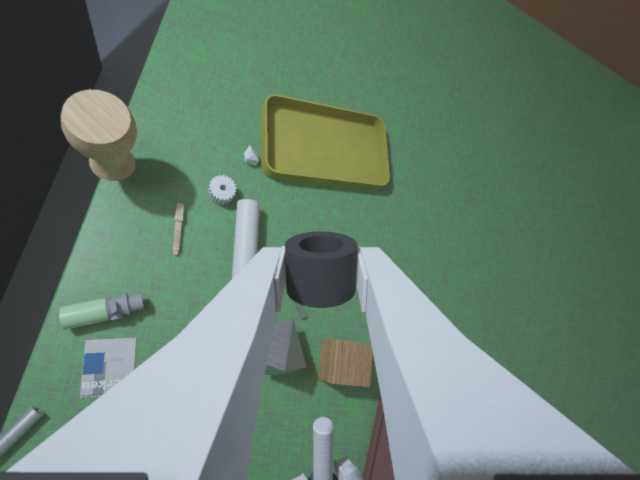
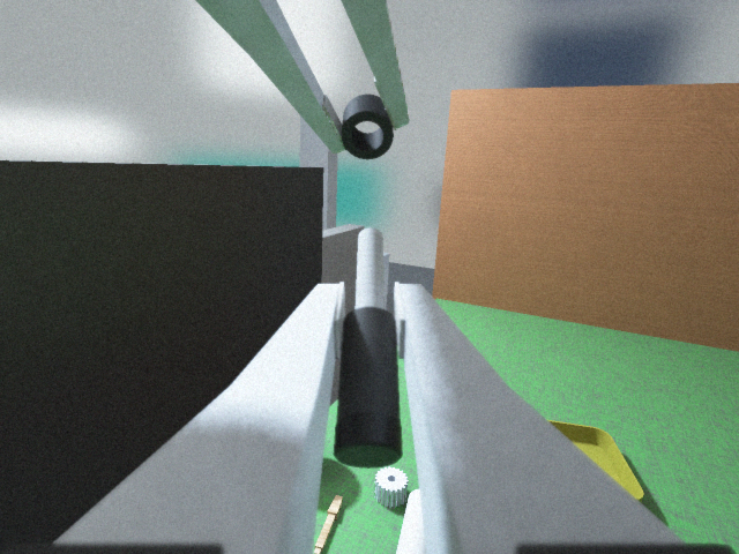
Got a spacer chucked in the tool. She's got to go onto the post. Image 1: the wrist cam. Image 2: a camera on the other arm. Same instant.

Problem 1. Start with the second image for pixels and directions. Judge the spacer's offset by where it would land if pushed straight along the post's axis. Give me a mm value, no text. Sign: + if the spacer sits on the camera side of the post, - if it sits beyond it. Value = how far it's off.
1.6
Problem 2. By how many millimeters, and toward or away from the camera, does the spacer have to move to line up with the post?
1.6 mm away from the camera.
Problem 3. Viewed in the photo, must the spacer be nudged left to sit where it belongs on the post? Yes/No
No
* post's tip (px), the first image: [323, 424]
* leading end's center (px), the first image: [320, 289]
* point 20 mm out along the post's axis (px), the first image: [323, 384]
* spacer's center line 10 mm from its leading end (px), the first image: [321, 261]
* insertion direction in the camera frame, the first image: [0.00, 0.93, 0.37]
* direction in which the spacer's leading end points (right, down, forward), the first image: [0.00, 0.93, 0.37]
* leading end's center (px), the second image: [367, 136]
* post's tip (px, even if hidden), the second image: [370, 236]
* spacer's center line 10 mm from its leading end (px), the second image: [367, 125]
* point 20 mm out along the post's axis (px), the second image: [371, 199]
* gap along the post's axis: 61.8 mm
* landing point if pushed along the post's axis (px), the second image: [364, 232]
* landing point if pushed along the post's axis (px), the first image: [320, 429]
